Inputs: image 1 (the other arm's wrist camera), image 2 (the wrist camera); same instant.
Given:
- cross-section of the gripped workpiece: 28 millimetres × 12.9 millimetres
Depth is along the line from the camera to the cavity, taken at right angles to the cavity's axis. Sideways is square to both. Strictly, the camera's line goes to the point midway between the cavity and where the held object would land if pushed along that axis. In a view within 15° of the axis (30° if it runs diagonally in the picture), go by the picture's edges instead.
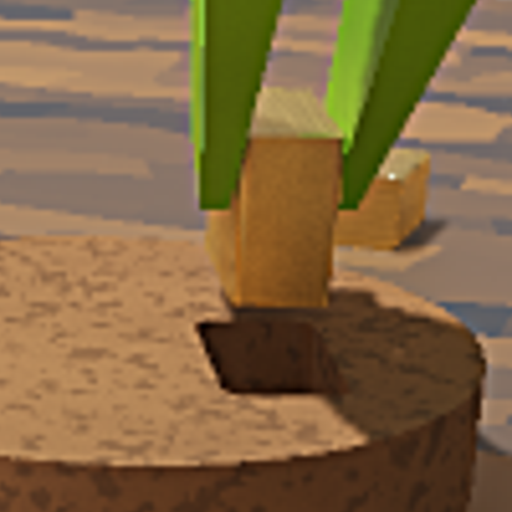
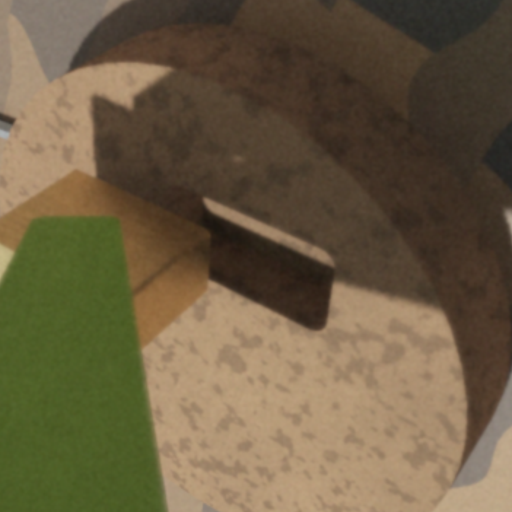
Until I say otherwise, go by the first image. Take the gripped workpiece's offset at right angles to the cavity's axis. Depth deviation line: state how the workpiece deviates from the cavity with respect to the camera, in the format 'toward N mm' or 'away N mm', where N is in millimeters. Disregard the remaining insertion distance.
away 16 mm

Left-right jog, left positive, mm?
-2 mm

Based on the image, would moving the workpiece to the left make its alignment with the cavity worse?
Yes

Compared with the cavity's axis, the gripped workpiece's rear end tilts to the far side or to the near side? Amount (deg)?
0°

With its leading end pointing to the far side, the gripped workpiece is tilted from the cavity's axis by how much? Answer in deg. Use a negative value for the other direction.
0

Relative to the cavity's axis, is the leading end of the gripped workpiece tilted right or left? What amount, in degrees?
1° left

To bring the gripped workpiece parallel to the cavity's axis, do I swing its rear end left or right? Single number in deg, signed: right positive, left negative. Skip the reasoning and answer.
-1
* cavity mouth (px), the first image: (270, 357)
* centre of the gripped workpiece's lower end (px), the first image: (264, 275)
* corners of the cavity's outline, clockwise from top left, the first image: (192, 320), (312, 321), (355, 396), (224, 396)
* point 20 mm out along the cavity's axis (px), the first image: (281, 203)
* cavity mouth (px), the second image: (243, 257)
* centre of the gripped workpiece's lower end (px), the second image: (138, 229)
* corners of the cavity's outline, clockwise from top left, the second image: (165, 179), (337, 256), (324, 337), (165, 257)
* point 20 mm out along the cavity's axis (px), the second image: (166, 327)
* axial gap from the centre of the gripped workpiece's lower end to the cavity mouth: 6 mm
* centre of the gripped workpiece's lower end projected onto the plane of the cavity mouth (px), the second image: (161, 212)
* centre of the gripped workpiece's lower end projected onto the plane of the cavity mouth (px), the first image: (261, 319)
